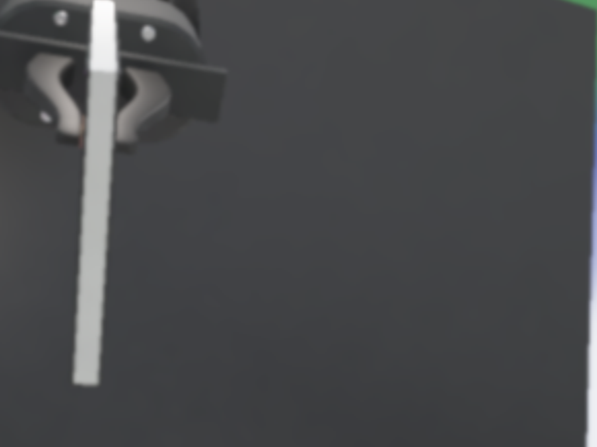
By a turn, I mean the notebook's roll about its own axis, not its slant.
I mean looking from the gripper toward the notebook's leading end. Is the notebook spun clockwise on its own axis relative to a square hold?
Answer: yes

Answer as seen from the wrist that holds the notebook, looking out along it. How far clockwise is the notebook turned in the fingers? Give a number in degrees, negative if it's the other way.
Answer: 5

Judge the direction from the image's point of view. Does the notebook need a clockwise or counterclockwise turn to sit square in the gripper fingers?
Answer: clockwise
